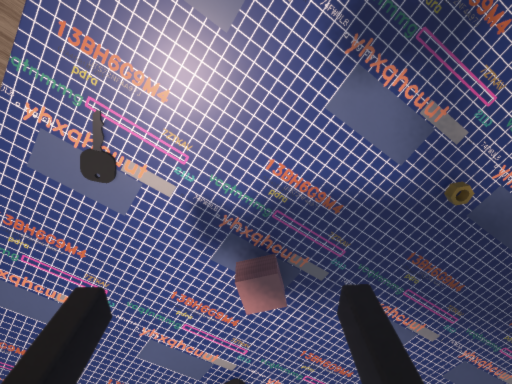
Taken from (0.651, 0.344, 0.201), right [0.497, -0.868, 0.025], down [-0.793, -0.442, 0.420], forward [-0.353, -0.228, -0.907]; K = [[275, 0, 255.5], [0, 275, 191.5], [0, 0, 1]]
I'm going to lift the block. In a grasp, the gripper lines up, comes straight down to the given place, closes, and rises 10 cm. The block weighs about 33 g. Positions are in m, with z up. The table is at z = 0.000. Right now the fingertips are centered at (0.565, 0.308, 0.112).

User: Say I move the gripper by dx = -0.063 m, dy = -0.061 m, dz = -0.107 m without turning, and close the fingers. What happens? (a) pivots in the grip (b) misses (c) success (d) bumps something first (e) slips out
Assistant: c

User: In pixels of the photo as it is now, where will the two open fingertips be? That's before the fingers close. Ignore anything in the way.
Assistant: (208, 277) and (314, 276)

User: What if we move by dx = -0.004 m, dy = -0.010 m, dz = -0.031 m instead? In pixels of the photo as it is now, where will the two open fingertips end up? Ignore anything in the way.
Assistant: (152, 268) and (331, 266)

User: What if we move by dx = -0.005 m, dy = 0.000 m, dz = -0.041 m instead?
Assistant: (140, 250) and (312, 249)

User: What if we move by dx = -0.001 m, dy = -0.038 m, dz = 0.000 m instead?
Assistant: (192, 330) and (402, 327)

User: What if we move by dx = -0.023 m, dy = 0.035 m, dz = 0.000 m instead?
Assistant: (13, 307) and (242, 304)
